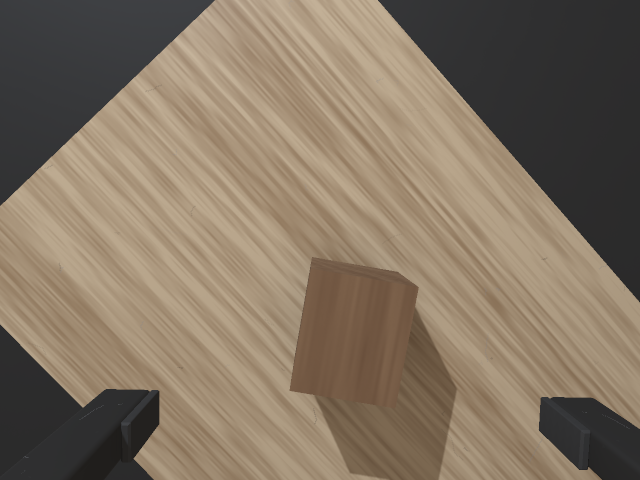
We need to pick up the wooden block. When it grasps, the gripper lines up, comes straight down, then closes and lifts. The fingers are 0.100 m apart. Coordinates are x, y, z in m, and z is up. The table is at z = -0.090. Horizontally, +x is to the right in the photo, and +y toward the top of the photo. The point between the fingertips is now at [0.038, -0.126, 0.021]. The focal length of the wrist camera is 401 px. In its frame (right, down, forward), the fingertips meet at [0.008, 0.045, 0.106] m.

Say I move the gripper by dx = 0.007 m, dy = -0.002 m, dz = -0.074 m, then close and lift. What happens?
It's held firmly, and lifts cleanly.

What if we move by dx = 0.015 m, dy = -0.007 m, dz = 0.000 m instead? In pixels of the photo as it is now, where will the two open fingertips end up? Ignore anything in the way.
[216, 432] and [592, 439]

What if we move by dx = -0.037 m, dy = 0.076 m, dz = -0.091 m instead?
[153, 160] and [362, 165]

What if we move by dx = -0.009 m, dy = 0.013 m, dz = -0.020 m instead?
[155, 333] and [476, 340]

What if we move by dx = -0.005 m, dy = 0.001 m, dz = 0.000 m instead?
[142, 401] and [521, 408]
